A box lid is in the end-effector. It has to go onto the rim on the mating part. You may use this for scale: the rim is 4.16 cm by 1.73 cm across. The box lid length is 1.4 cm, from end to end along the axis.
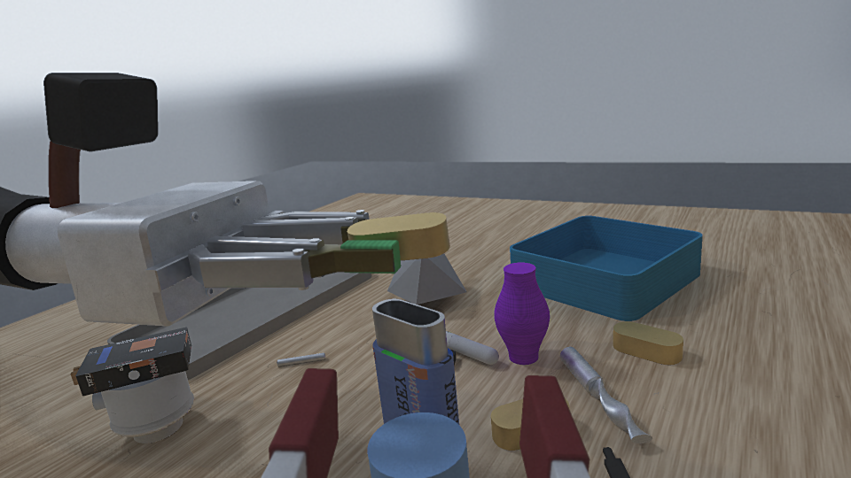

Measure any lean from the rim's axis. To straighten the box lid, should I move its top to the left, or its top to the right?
Top to the right
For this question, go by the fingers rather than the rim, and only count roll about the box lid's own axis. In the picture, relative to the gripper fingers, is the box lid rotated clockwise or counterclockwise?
It's rotated counterclockwise.
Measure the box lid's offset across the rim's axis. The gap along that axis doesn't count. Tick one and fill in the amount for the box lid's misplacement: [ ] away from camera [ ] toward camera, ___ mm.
Away from camera, 2.7 mm
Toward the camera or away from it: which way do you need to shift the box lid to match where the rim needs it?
Toward
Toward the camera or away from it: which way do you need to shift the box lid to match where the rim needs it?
Toward
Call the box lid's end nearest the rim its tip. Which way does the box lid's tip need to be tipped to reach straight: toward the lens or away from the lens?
Toward the lens, by 3°.
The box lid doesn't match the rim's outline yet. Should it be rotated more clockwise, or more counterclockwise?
It should be rotated more clockwise.
